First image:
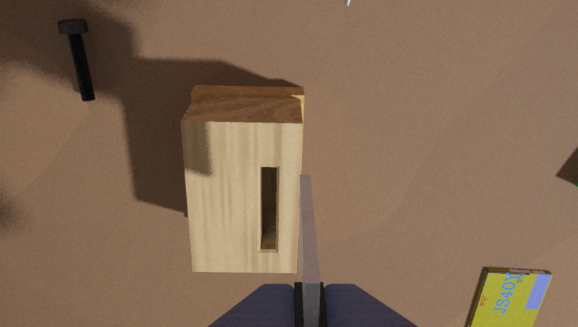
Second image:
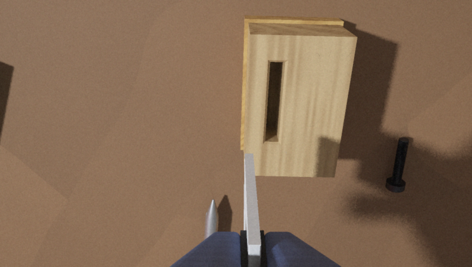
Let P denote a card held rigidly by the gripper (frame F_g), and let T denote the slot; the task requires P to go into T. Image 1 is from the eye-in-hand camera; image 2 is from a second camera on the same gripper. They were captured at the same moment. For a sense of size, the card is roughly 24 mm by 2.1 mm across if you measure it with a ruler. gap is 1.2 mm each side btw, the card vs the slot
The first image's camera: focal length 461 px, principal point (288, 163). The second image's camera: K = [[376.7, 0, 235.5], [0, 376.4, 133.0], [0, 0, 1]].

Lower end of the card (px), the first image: (304, 225)
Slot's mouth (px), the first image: (268, 211)
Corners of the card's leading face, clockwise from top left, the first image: (299, 173), (310, 173), (308, 272), (298, 272)
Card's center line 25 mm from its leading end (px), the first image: (308, 313)
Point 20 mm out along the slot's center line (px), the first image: (265, 255)
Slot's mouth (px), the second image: (274, 104)
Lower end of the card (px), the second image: (248, 194)
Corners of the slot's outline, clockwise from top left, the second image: (270, 62), (285, 62), (278, 142), (265, 142)
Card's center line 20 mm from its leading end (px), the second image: (250, 249)
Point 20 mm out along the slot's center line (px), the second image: (281, 132)
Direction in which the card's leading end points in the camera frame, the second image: [0.00, -0.43, 0.90]
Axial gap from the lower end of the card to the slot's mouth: 28.1 mm
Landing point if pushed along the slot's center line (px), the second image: (246, 144)
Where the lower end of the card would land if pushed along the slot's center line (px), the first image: (300, 166)

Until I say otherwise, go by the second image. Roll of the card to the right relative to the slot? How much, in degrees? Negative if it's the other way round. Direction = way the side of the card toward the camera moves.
-1.4

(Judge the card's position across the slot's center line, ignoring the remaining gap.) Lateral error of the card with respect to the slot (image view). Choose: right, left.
Left

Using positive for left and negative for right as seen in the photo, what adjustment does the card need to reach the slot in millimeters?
-10.5 mm

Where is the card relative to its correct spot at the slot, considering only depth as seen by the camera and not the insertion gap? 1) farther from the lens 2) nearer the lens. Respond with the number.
1

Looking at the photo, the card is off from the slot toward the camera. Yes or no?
No

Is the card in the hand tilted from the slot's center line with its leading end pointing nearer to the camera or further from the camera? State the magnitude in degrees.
0.0°

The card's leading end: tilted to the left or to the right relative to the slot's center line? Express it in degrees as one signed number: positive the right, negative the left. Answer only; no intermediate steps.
-0.3
